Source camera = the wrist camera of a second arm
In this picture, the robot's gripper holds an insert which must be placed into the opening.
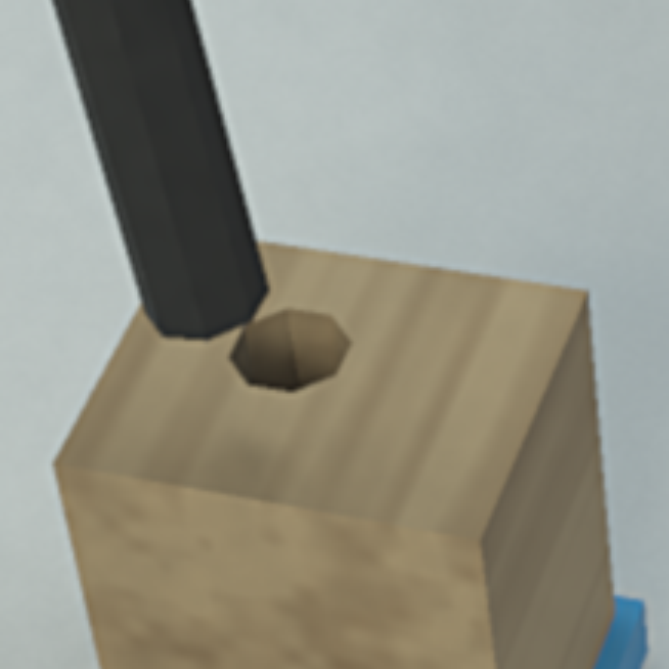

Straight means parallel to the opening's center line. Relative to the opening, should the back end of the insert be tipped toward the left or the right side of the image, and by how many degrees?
Toward the right side, 5 degrees

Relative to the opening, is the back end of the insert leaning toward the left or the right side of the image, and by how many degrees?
Toward the left side, 5 degrees

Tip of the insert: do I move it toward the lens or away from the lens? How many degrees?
Away from the lens, 6°

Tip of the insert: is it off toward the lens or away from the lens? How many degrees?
Toward the lens, 6°

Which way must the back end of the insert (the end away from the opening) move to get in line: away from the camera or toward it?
Toward it

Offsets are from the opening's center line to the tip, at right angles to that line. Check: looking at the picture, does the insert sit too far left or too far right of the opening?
Too far left

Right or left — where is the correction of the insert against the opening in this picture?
Right

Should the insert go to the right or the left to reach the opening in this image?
The right

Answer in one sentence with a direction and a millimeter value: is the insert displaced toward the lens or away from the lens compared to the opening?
It is displaced 10.4 mm toward the lens.

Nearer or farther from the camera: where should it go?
farther

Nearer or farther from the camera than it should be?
nearer
